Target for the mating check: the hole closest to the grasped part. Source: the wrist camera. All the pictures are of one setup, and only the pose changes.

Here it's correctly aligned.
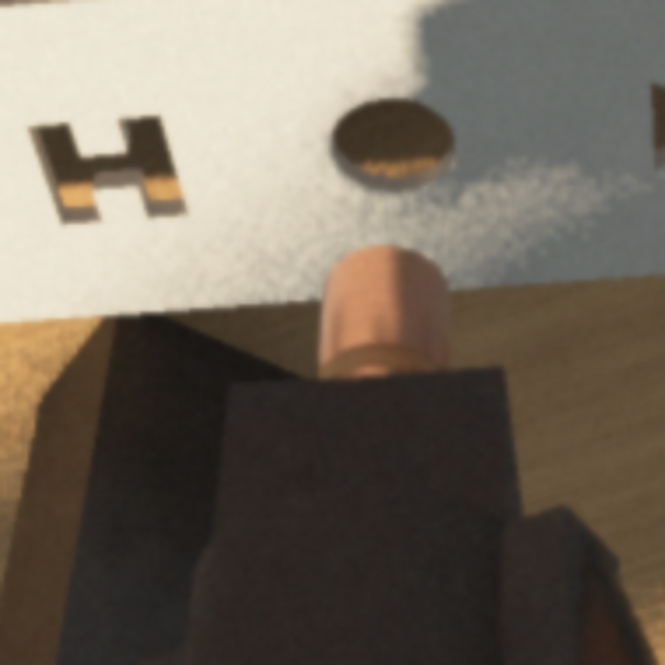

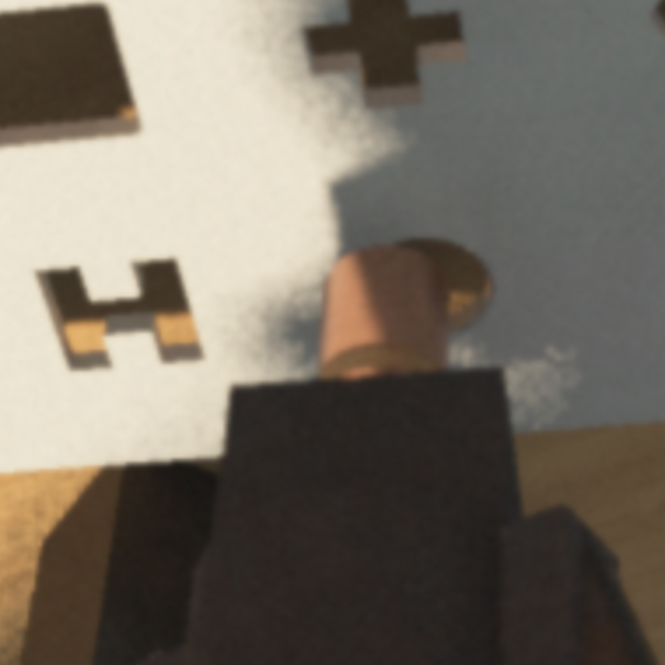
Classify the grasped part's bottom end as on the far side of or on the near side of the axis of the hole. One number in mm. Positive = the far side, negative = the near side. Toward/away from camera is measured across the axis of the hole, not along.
-1.3

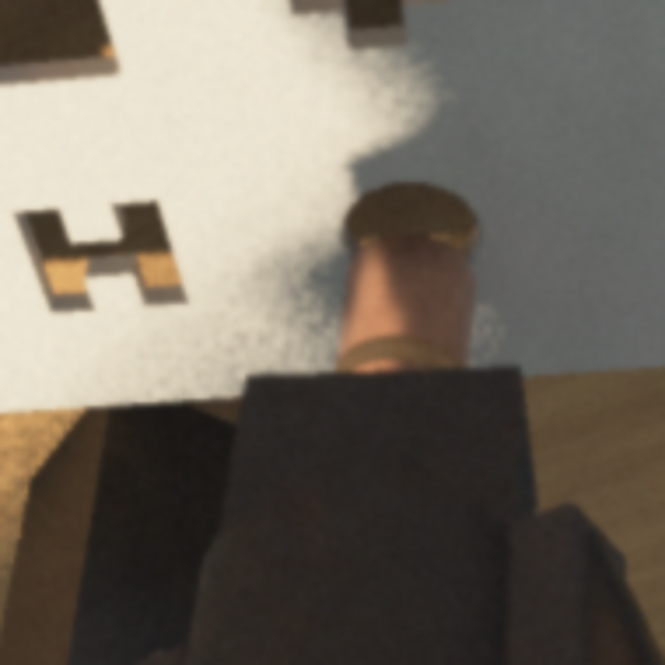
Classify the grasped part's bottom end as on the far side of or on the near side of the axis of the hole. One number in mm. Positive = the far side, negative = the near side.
2.5

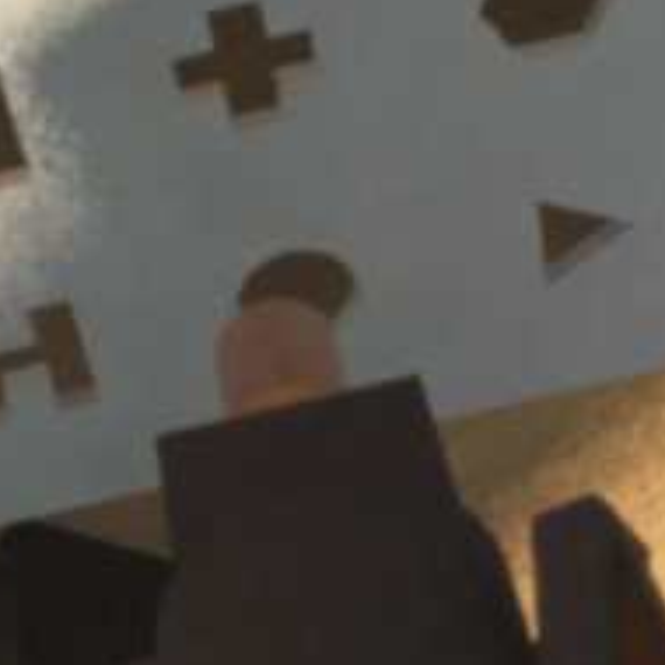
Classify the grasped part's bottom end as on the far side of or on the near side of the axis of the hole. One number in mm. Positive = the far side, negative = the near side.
-5.1

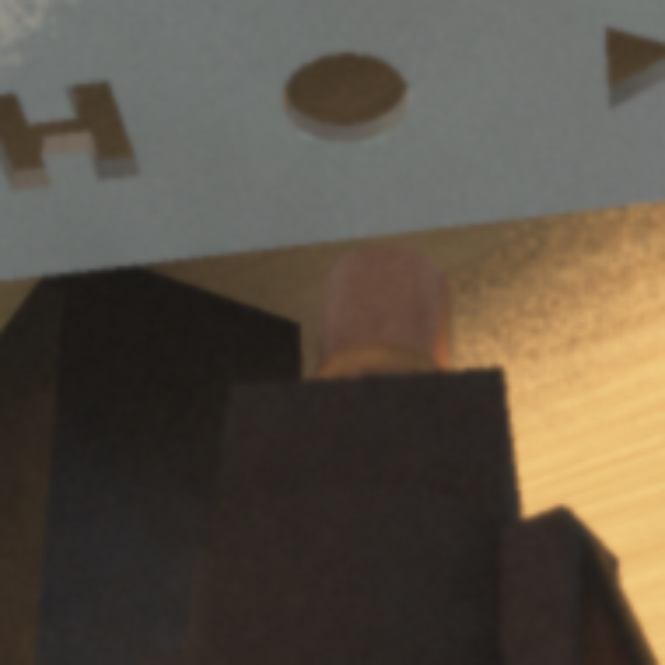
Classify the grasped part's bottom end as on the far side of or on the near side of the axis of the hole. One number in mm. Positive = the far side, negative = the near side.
2.3
